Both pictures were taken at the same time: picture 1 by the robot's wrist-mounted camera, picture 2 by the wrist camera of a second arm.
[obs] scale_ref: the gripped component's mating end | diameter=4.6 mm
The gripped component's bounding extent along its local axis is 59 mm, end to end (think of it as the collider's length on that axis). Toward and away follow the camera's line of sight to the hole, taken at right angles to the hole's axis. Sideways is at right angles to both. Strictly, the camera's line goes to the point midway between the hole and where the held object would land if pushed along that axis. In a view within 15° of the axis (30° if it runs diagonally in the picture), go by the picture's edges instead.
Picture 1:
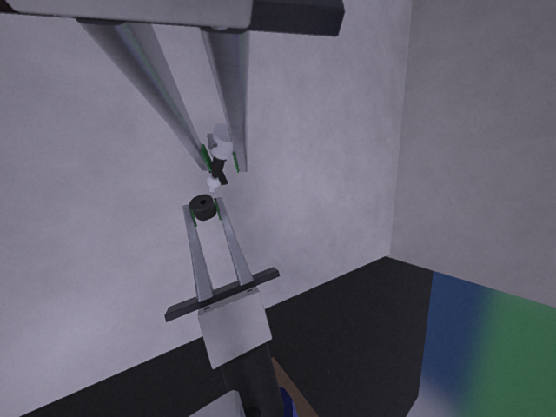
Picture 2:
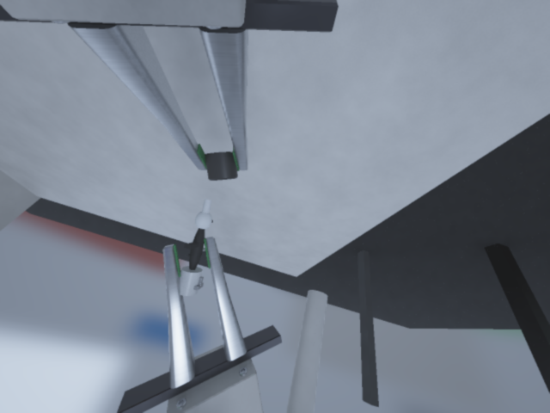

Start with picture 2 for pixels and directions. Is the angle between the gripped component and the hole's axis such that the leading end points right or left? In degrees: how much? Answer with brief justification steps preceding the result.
Leading end at (208, 199)
50 mm back along its center line: (190, 277)
If it were straight, that would be at (219, 270)
The difference has a component of 28.3 px left
At about 1.64 px/mm, that's 28.3 / 1.64 = 17.3 mm
Its tail end leans asin(17.3 / 50) = 20° that way, so its leading end points right
Answer: 20 degrees right
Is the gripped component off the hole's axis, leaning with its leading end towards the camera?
No
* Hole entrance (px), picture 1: (203, 201)
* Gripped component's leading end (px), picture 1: (211, 189)
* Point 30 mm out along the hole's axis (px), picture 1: (190, 175)
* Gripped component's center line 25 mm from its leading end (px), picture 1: (216, 170)
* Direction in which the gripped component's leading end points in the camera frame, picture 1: [-0.41, 0.41, 0.81]
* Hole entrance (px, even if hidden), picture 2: (220, 179)
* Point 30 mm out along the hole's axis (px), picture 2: (226, 225)
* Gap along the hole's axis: 11.9 mm
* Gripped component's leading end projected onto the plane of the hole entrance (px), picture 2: (205, 181)
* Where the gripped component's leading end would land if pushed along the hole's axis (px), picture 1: (215, 198)
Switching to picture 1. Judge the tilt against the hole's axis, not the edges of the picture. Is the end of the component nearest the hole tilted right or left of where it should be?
left
